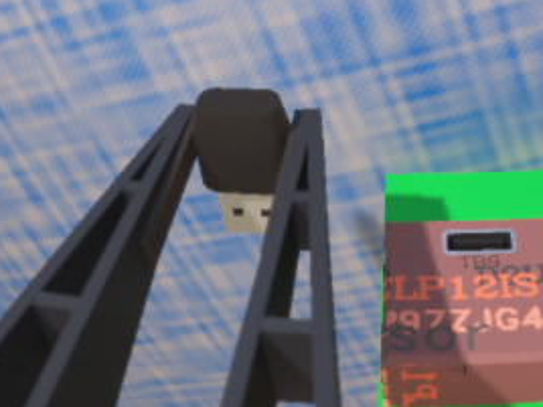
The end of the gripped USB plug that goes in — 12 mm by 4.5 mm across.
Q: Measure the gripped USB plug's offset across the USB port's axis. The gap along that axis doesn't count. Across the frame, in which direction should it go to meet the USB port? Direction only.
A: right
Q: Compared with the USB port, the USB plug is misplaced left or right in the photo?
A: Left
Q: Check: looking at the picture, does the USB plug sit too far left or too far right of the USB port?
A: Too far left
